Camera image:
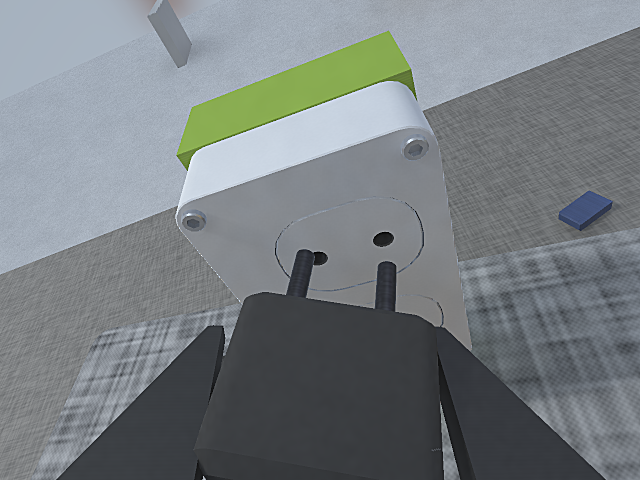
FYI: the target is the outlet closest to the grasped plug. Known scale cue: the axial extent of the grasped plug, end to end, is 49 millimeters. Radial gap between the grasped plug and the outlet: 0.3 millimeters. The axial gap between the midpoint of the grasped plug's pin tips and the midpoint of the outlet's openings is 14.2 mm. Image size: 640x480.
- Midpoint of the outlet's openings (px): (350, 249)
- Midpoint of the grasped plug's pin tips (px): (346, 259)
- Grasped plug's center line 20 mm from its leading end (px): (335, 335)
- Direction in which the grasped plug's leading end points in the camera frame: [0.15, -0.71, 0.69]
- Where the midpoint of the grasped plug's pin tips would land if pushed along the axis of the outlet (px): (339, 219)
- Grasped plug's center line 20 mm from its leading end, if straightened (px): (358, 334)

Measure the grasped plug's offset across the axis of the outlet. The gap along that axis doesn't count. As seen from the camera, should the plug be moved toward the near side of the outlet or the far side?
far

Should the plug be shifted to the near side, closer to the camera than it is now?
No

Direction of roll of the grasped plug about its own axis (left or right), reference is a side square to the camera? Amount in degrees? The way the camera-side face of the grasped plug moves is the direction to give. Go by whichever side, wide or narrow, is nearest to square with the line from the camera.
0°

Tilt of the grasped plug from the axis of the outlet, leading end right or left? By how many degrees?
13° right

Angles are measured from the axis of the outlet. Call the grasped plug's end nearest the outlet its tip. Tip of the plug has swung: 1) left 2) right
2

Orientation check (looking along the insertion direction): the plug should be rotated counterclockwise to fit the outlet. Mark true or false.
True

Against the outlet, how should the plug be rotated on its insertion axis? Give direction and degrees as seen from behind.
Anticlockwise 22°
